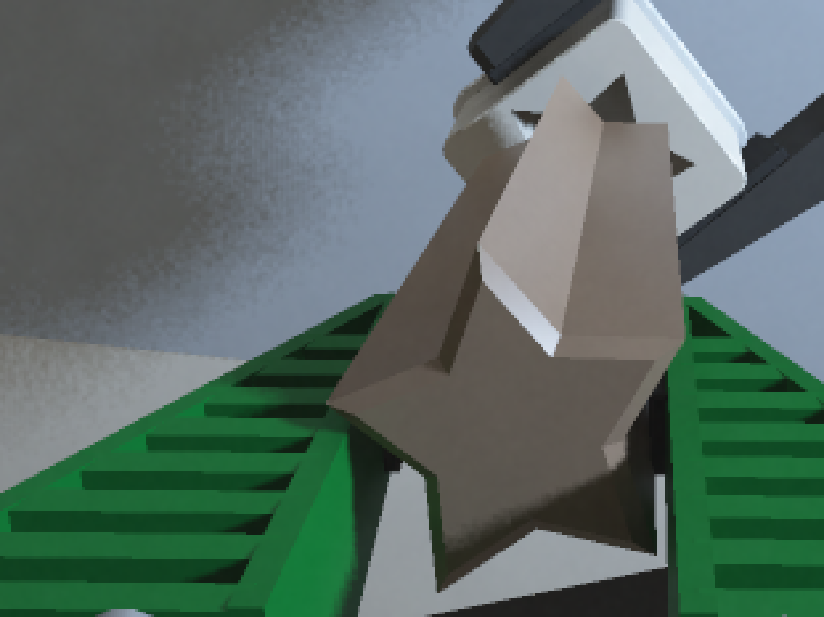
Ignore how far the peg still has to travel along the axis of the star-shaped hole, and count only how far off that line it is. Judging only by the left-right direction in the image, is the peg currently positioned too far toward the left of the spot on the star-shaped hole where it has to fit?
Yes

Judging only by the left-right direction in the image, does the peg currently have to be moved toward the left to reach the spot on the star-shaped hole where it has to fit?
No

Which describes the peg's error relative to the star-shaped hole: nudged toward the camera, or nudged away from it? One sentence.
It's nudged toward the camera.

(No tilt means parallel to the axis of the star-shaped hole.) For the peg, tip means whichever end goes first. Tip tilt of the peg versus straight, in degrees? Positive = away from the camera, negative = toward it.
+6.8°

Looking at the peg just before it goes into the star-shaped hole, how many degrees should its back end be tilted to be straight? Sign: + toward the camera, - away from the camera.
-6.8°

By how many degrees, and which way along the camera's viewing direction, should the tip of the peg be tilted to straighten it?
6.8° toward the camera

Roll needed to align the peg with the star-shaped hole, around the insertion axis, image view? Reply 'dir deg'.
cw 27.7

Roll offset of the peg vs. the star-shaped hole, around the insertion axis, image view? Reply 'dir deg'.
ccw 27.7

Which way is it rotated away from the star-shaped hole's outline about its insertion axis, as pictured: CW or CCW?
CCW
